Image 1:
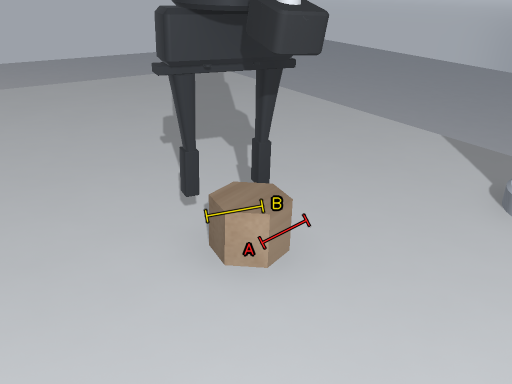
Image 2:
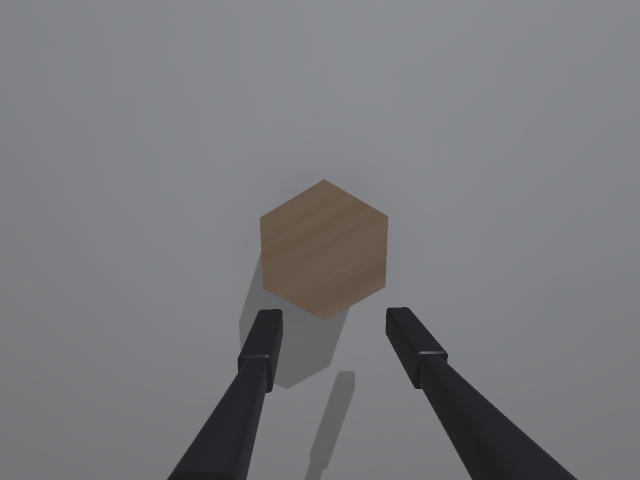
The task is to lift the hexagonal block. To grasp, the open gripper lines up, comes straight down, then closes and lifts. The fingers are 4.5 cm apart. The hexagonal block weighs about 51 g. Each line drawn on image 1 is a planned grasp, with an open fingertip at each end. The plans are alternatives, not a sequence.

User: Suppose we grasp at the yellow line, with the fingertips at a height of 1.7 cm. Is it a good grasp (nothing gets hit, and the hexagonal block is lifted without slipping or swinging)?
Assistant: No.

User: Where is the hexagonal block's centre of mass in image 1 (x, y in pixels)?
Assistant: [249, 222]

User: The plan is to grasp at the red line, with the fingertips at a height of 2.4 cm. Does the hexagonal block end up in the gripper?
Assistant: No
